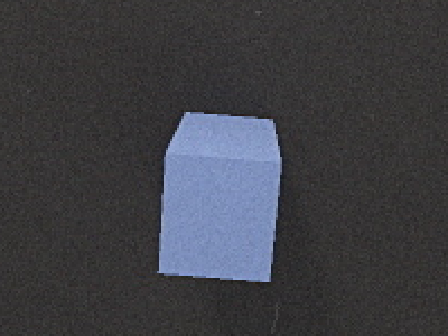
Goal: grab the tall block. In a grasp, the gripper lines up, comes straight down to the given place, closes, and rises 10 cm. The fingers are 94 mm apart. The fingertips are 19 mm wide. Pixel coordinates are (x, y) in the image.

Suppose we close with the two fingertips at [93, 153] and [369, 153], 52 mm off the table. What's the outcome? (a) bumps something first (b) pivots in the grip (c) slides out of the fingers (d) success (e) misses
d
